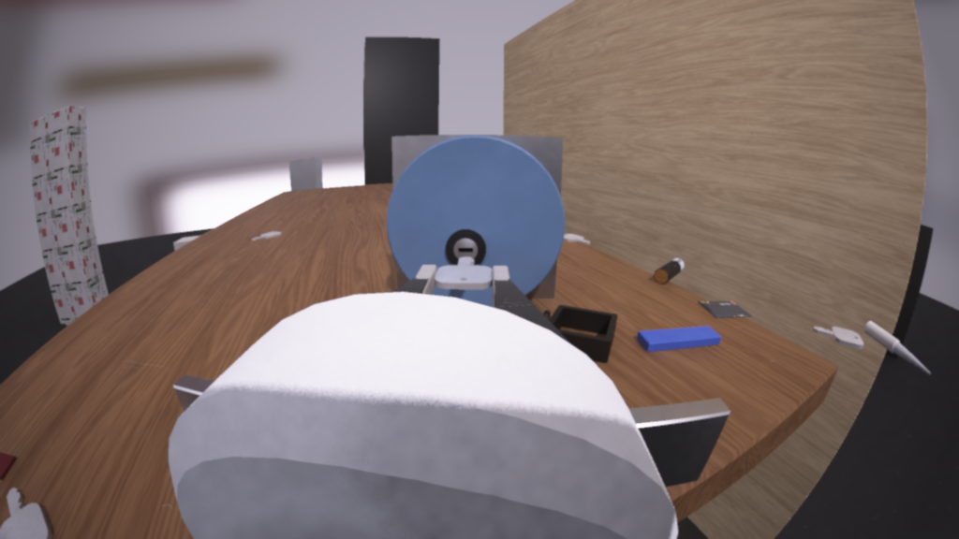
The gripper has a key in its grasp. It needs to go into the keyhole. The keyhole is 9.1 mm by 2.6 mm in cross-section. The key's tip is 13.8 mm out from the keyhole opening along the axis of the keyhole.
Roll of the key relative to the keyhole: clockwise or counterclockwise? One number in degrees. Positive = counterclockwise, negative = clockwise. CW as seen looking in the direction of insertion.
0.0

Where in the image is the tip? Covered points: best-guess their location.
x=467, y=258

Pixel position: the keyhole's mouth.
x=465, y=249

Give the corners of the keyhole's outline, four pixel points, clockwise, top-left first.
x=458, y=247, x=473, y=248, x=473, y=252, x=458, y=251

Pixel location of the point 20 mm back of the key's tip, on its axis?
x=465, y=269

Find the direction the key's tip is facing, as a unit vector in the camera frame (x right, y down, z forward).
[0.01, -0.30, 0.95]

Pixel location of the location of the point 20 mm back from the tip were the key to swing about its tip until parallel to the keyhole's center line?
x=465, y=269

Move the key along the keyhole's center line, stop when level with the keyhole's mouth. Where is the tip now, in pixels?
x=468, y=252

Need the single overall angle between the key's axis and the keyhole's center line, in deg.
0.5
